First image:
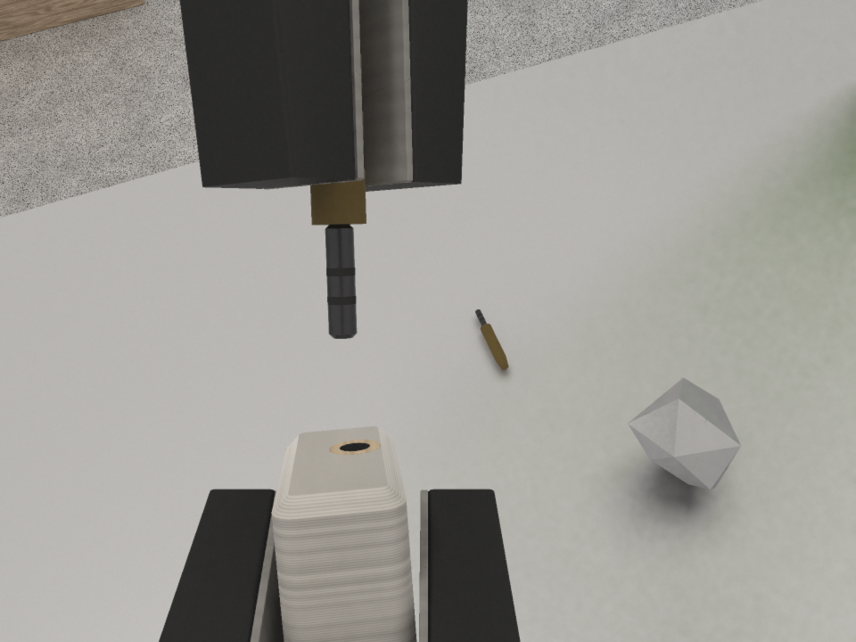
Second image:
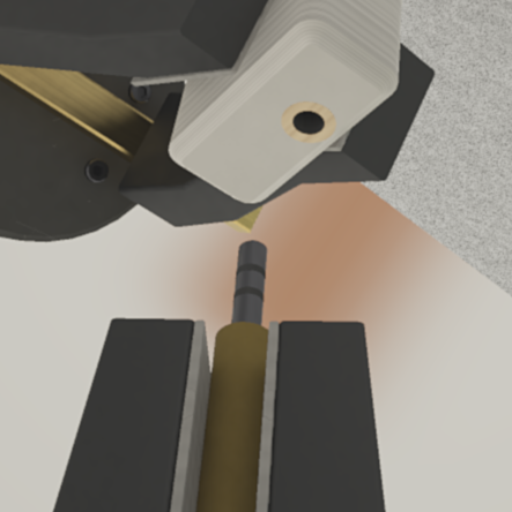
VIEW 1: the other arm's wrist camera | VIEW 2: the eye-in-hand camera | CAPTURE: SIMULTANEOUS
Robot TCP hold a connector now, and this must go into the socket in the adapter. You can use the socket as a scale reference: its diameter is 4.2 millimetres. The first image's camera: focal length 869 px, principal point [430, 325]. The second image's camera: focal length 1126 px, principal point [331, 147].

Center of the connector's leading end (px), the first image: [343, 337]
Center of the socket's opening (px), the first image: [354, 447]
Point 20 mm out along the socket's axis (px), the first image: [342, 301]
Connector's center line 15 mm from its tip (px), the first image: [338, 216]
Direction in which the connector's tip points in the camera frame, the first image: [0.02, 0.99, 0.10]
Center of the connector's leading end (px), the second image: [253, 246]
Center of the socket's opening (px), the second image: [308, 122]
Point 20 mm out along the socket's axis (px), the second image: [292, 238]
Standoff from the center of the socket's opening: 16.4 mm
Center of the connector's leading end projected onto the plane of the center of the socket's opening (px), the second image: [269, 153]
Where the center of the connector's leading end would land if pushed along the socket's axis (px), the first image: [353, 464]
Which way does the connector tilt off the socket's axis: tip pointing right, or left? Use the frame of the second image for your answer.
Left
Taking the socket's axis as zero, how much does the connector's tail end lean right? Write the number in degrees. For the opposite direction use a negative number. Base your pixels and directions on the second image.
+3
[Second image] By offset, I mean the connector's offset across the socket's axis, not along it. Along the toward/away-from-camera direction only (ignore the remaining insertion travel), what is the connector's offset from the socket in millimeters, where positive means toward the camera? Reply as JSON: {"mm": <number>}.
{"mm": -6.6}
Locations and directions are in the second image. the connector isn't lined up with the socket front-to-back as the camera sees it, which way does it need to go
forward, toward the camera
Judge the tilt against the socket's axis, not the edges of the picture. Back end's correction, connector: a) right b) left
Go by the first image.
b
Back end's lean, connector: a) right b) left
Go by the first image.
a
